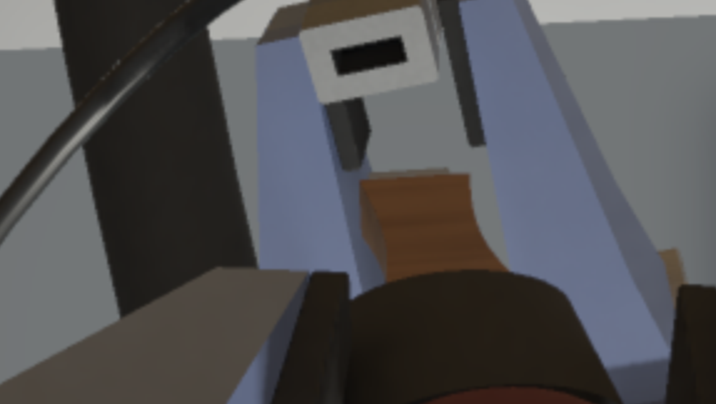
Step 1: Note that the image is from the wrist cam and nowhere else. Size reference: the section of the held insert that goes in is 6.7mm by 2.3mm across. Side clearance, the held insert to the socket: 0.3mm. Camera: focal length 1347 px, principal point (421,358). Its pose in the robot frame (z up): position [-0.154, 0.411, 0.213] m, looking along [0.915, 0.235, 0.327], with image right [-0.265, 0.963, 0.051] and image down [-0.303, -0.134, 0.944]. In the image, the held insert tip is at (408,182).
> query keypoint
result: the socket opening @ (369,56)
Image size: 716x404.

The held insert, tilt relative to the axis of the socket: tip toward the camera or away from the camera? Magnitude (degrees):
away, 10 deg
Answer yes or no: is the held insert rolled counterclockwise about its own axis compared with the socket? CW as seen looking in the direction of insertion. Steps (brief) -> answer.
Across its tip, its midline runs from (368,185) to (448,180)
Matched to the socket, that would run from (369,193) to (447,172)
So it's rolled about 12° clockwise
So: no
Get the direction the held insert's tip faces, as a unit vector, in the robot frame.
[0.98, 0.15, -0.15]
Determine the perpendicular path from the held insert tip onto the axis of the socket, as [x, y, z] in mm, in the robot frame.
[1.4, -4.7, -0.5]
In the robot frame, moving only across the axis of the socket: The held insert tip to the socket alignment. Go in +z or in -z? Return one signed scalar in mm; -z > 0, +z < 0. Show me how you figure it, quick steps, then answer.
Move right ≈ -4.9 mm, along [-0.26, 0.95, 0.19]
Move away from the camera ≈ 0.5 mm, along [0.33, -0.09, 0.94]
z: -4.9 × 0.19 + 0.5 × 0.94 = -0.5 mm
So: 0.5
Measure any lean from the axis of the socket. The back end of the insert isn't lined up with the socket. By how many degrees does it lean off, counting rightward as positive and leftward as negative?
+8°
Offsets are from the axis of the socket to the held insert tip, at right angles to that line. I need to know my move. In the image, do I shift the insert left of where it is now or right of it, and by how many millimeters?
Left of it, 4.9 mm
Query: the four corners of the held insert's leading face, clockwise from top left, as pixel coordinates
(367,172), (447,166), (448,193), (368,198)
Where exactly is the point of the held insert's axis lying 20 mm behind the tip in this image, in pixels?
(440,280)
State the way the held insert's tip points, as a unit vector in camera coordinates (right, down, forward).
[-0.12, -0.46, 0.88]
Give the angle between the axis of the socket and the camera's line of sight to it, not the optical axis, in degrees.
24 deg
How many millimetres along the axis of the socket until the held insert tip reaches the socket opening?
25.1 mm
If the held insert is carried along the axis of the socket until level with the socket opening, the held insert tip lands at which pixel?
(419,58)
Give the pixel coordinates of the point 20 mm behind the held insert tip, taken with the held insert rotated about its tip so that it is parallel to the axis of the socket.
(395,319)
